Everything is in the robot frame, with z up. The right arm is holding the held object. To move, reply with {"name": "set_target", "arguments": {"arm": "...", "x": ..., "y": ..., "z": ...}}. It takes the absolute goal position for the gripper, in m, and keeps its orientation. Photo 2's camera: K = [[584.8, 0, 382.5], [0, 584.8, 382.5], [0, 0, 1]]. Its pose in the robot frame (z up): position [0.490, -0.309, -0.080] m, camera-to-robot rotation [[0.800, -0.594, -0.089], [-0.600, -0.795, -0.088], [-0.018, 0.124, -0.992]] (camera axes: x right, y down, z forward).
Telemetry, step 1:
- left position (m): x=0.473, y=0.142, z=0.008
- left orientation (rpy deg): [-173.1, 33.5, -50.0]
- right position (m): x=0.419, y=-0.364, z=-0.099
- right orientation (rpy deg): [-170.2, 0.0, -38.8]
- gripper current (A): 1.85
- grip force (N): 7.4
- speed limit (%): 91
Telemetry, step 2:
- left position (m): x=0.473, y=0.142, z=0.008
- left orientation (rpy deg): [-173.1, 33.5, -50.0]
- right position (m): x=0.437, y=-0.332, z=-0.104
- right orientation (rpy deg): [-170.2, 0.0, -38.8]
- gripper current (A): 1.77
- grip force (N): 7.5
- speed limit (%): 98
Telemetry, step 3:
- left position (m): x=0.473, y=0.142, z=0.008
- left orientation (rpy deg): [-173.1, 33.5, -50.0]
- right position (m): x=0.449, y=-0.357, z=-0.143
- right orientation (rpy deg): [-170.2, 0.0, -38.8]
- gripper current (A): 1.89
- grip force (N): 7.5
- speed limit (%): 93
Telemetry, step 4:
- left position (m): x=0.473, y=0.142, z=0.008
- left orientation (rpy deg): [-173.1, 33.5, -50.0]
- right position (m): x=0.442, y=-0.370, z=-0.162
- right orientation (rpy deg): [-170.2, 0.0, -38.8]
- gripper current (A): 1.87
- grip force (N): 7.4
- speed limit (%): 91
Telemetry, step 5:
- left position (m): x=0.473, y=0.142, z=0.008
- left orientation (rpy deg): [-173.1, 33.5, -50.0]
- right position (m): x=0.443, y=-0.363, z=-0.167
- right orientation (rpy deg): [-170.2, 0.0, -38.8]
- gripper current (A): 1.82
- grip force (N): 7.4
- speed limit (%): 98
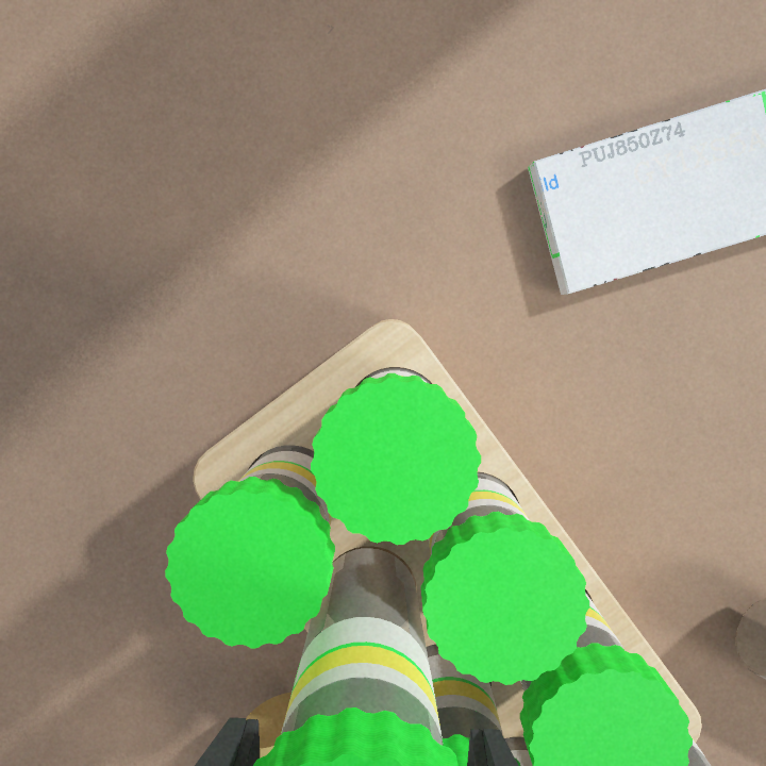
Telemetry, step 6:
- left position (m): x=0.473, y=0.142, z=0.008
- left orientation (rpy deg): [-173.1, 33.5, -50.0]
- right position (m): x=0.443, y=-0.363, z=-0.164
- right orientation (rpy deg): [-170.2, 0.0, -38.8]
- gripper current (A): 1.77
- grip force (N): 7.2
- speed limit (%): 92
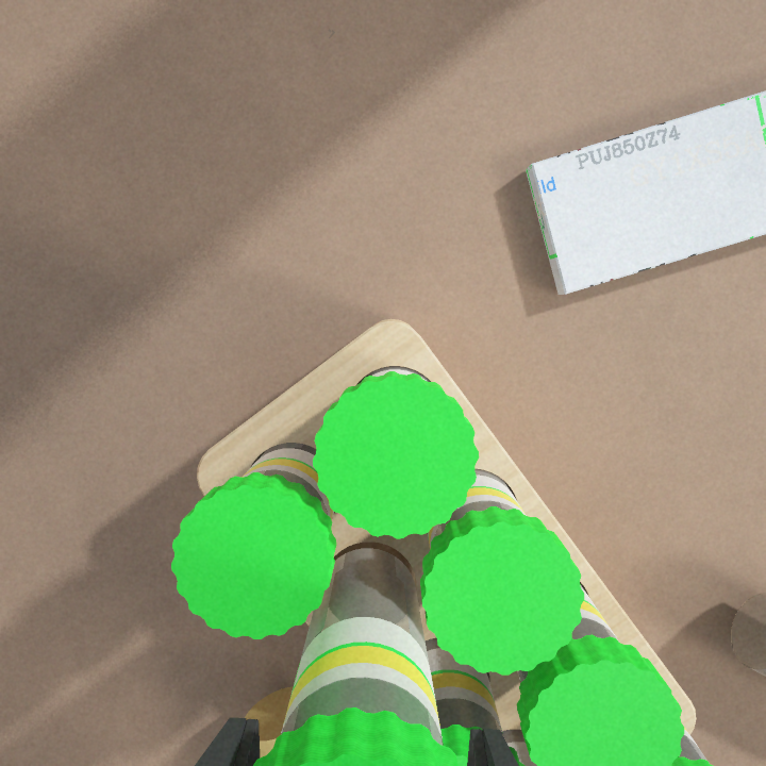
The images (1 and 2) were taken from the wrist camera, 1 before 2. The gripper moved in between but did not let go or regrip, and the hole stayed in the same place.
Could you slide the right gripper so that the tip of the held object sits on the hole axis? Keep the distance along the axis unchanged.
{"name": "set_target", "arguments": {"arm": "right", "x": 0.441, "y": -0.366, "z": -0.164}}
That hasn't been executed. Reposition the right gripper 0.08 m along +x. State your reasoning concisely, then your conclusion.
Now at x=0.443, y=-0.363, z=-0.164
Move by x=0.080, y=0.000, z=0.000
x: 0.443 + 0.080 = 0.523
y: -0.363 + 0.000 = -0.363
z: -0.164 + 0.000 = -0.164
So: {"name": "set_target", "arguments": {"arm": "right", "x": 0.523, "y": -0.363, "z": -0.164}}
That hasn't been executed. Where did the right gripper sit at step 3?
x=0.449, y=-0.357, z=-0.143
